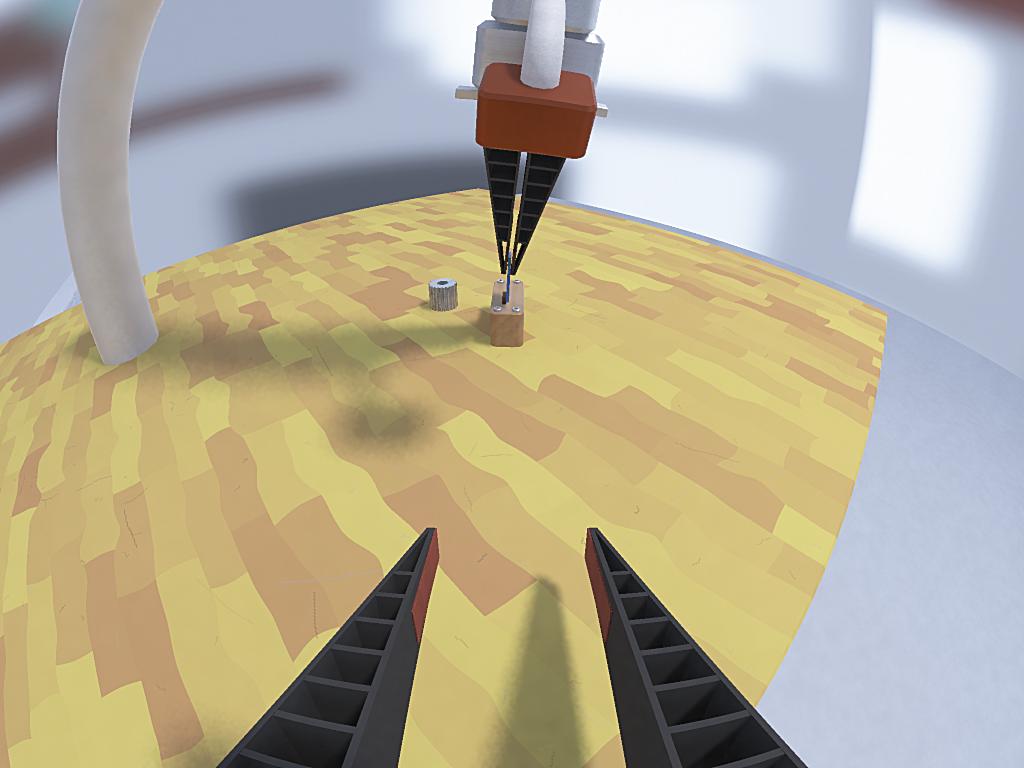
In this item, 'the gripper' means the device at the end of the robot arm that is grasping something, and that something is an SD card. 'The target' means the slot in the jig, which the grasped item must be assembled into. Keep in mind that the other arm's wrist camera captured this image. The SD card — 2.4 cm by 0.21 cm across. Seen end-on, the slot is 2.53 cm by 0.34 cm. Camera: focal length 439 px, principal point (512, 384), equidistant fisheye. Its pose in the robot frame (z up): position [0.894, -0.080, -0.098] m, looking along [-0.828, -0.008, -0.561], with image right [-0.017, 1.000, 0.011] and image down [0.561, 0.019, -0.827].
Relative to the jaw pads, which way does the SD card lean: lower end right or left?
Right
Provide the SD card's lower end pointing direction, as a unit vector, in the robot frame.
[0.10, -0.04, -0.99]
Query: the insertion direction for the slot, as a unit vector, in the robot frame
[0.00, 0.00, -1.00]
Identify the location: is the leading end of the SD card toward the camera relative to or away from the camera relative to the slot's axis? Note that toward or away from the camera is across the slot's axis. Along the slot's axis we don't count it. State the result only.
Toward
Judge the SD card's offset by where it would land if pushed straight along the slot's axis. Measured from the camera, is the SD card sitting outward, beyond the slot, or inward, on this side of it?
Inward
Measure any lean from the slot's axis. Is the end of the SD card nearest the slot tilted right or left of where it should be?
left
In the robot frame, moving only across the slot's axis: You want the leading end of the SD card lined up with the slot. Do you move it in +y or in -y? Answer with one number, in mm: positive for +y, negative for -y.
-2.7
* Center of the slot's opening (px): (504, 297)
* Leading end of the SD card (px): (507, 297)
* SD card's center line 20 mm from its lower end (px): (509, 270)
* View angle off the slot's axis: 67 degrees
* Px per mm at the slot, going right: 1.3
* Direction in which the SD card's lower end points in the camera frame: [-0.05, 0.88, 0.48]
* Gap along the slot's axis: 4.1 mm
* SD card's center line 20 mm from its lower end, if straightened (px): (507, 271)
